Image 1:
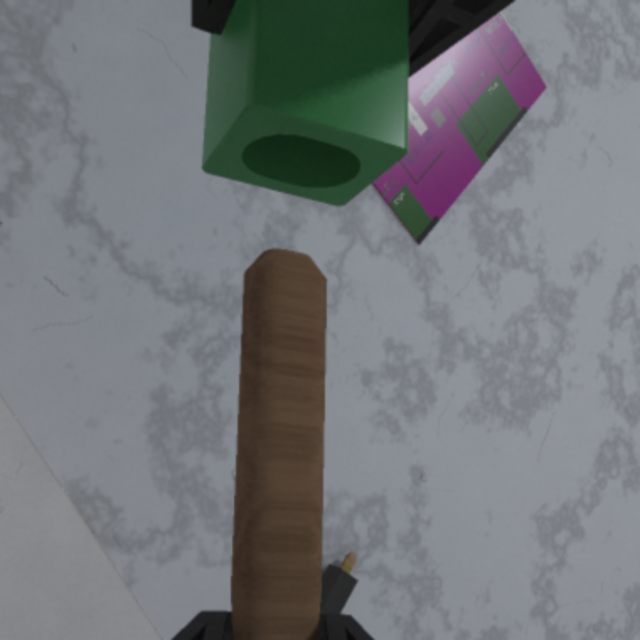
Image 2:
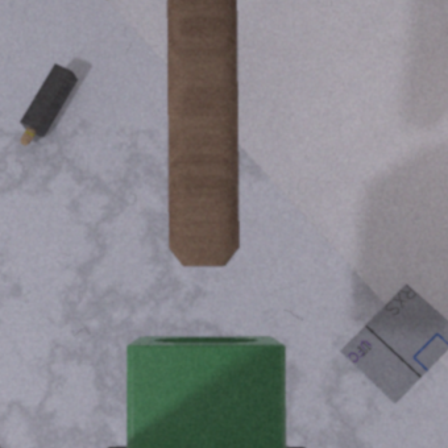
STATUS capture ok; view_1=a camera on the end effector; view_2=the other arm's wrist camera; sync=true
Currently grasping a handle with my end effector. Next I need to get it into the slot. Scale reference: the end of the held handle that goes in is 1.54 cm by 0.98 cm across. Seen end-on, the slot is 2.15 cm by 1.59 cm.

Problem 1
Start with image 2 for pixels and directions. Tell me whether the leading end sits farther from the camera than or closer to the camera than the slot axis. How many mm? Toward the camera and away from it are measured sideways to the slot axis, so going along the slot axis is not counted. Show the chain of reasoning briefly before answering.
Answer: Image 2: leading end at x=204, y=266, slot at x=206, y=340
Image 1: leading end at x=286, y=256, slot at x=301, y=162
Let g be the gap along the axis, d the offset away from image 2's camera, and s the offset to the right in image 2
s ≈ -0.3 mm
In image 2 it looks 15.8 mm out along the axis: 1.0 g + 0.07 d = 15.8
In image 1 it looks -2.1 mm across the axis (right is positive): -0.42 d - 0.91 s = -2.1
Solving: g = 15.4 mm, d = 5.6 mm
=> 5.6 mm farther

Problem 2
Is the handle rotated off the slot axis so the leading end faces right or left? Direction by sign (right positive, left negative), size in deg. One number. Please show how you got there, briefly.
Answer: Leading end at x=204, y=266
50 mm back along its center line: x=202, y=37
If it were straight, that would be at x=203, y=37
The difference has a component of 1.4 px left
At about 4.58 px/mm, that's 1.4 / 4.58 = 0.3 mm
Its rear end leans asin(0.3 / 50) = 0° that way
=> 0

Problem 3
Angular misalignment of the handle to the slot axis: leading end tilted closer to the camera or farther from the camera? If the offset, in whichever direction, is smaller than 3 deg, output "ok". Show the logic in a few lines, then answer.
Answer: If it were straight, the handle would be seen about 93° from end-on
It's seen about 92° from end-on
Its rear end leans 93 - 92 = 1° closer to the camera, so its leading end points farther from the camera
=> ok

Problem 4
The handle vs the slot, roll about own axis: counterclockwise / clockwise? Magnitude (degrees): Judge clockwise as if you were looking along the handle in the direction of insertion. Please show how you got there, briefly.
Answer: Across its leading end, its midline runs from x=183, y=266 to x=225, y=266
Matched to the slot, that would run from x=183, y=266 to x=225, y=266
So it's rolled about 0°
=> 0 deg
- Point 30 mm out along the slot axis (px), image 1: x=295, y=326
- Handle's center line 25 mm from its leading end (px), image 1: x=282, y=392
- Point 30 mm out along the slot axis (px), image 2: x=205, y=194
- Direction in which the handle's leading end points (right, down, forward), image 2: [0.01, 1.00, -0.02]
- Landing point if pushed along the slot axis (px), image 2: x=204, y=338
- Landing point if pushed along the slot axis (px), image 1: x=289, y=177

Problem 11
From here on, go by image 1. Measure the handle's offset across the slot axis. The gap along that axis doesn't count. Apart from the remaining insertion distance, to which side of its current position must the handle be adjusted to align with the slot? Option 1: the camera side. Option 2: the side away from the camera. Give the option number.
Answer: 1

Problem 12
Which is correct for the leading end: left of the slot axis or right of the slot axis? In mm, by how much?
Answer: 2.1 mm left
